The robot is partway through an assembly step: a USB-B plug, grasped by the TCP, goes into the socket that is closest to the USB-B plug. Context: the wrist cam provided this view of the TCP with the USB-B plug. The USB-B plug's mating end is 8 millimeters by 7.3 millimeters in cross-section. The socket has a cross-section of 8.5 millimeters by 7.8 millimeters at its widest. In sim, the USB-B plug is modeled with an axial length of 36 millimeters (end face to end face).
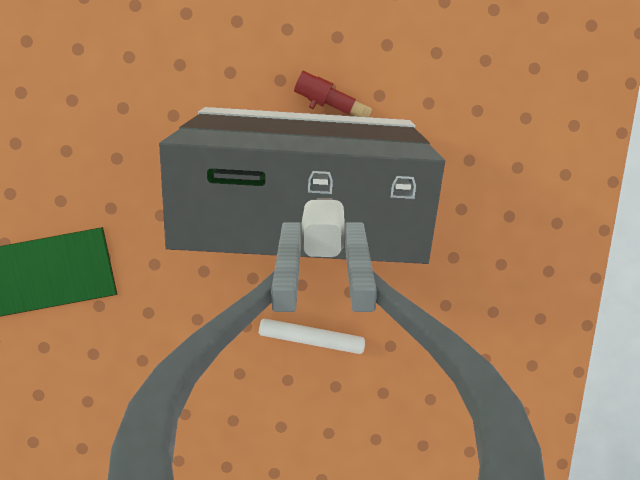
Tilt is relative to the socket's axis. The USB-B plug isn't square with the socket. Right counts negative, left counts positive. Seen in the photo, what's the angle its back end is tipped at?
2°

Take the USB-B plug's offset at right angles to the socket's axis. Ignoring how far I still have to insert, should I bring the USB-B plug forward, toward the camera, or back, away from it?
I should bring it forward.

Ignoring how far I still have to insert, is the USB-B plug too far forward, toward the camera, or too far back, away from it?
It's too far back.

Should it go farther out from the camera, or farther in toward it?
Farther in toward the camera, 1.9 mm.

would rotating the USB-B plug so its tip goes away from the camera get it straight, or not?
no

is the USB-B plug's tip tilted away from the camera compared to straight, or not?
yes

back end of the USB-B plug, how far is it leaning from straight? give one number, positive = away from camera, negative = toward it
-2°

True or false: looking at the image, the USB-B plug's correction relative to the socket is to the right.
False

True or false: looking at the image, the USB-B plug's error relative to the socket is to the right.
True

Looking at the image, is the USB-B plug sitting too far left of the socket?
No
